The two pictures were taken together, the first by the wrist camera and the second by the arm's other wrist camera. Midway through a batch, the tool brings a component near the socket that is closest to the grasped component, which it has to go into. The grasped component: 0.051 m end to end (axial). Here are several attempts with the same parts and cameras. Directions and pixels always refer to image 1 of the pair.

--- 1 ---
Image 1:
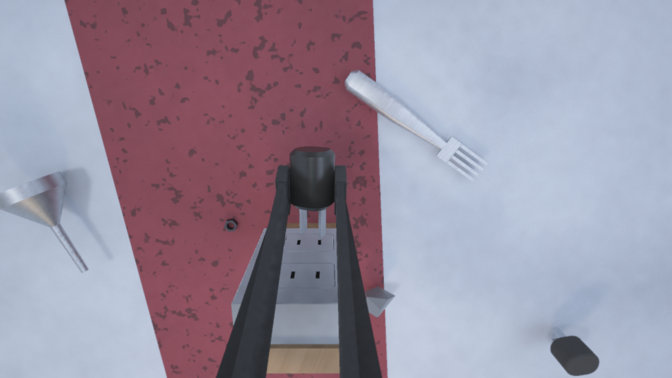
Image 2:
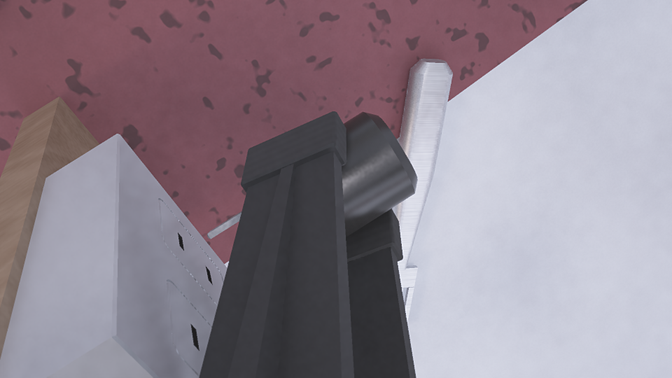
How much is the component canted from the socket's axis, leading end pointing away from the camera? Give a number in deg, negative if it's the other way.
-1
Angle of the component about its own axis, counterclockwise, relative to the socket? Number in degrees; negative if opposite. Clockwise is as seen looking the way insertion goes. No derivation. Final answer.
-26
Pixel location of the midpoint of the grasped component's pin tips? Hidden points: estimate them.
(312, 234)

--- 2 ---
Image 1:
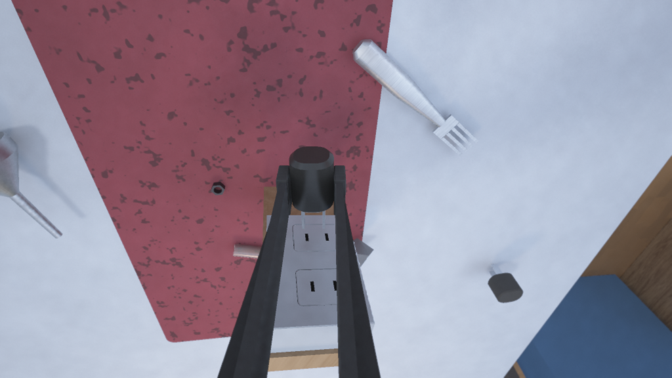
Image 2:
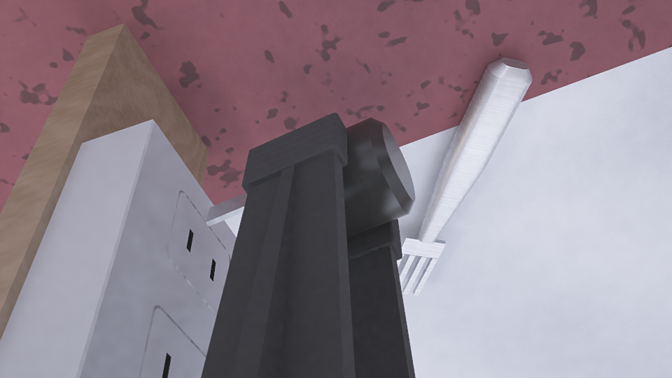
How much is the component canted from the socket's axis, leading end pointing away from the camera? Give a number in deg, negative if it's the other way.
0
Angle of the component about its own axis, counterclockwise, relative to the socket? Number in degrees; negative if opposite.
-8
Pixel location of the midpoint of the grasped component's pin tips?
(313, 225)

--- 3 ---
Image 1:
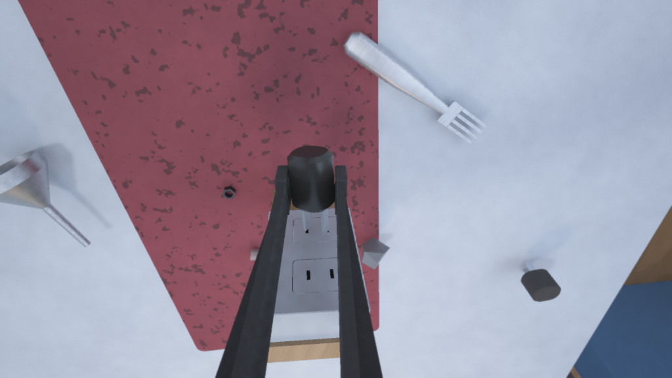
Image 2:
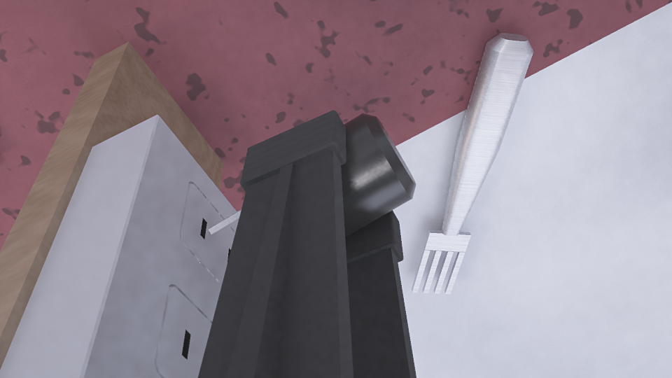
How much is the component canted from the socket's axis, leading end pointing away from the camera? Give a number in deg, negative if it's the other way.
-8
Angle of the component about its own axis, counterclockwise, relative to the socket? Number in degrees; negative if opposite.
-31
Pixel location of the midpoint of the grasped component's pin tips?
(316, 230)

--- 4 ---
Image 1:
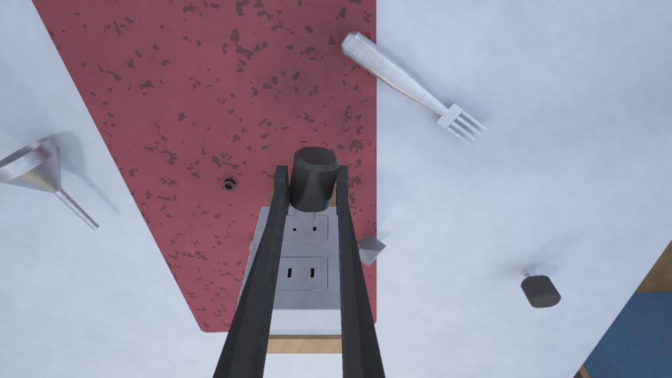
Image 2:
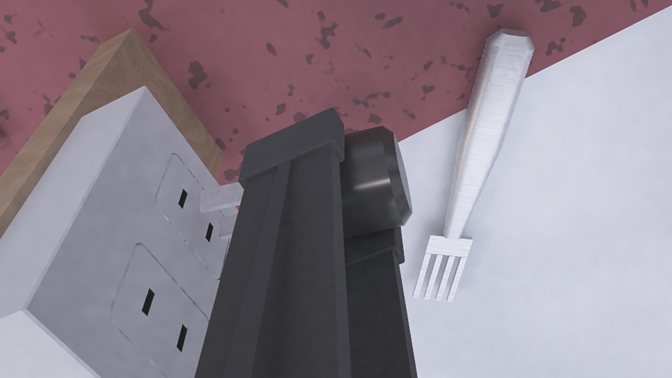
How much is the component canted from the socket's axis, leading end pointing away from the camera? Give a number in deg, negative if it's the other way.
2
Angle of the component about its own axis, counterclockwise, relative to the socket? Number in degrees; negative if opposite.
16
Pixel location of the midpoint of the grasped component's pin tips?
(303, 224)

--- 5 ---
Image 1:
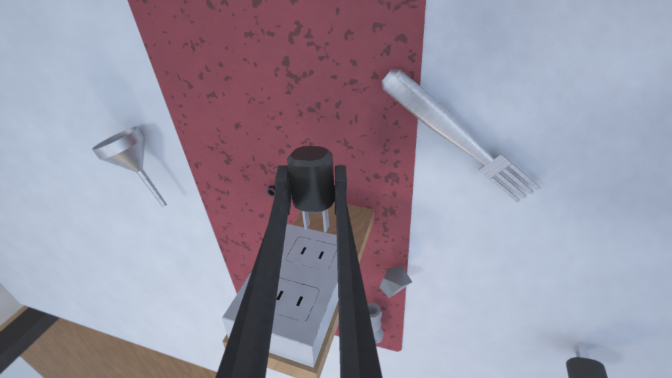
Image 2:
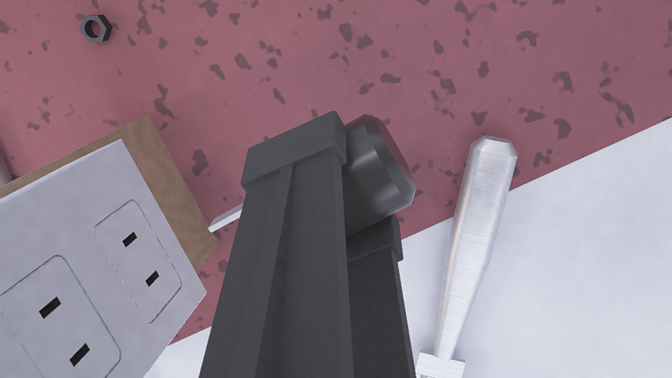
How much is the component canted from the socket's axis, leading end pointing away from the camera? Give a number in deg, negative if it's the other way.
-6
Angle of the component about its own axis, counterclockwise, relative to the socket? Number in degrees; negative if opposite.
3
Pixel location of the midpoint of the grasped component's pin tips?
(316, 228)

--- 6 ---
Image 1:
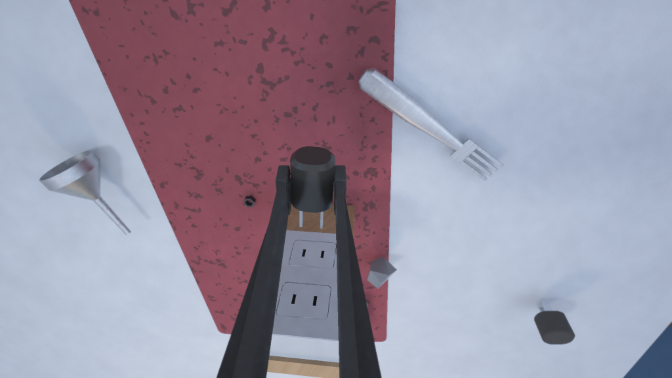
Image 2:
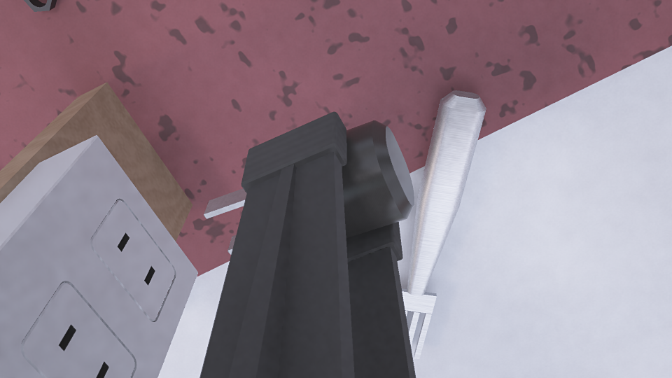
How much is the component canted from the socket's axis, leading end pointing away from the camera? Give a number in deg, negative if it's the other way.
2
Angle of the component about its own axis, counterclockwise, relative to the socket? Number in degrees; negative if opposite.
3
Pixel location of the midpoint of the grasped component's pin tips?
(311, 224)
